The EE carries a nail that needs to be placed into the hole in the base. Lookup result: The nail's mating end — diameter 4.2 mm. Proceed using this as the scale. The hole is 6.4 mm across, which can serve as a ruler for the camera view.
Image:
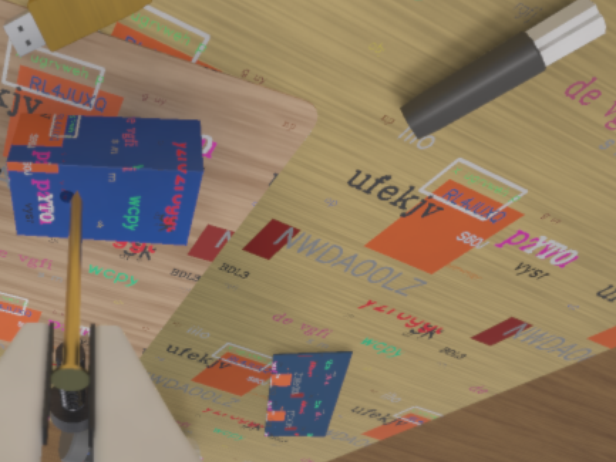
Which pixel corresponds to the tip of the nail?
(77, 191)
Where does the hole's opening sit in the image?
(67, 196)
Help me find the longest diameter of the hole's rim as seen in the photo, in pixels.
16 px
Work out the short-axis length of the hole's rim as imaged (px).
12 px
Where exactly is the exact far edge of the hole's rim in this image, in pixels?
(66, 202)
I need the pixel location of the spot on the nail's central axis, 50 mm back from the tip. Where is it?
(73, 295)
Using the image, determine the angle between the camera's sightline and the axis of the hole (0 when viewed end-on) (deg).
41°
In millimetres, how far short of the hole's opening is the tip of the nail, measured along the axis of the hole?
24 mm
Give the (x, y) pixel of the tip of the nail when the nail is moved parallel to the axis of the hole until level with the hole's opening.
(83, 149)
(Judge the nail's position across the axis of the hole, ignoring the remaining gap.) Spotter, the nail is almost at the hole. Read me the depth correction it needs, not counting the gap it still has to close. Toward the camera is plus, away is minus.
-23 mm
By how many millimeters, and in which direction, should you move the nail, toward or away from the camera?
23 mm away from the camera
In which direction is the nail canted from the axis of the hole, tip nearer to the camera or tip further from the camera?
Further
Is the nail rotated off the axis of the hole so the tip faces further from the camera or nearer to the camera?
Further
